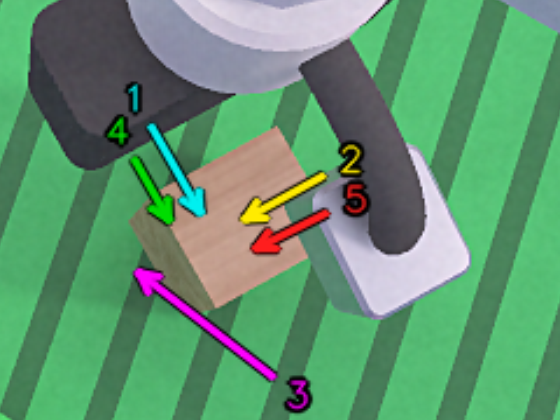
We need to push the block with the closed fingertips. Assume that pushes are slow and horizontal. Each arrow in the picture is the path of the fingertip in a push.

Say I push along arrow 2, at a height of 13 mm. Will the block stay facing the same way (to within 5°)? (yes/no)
yes
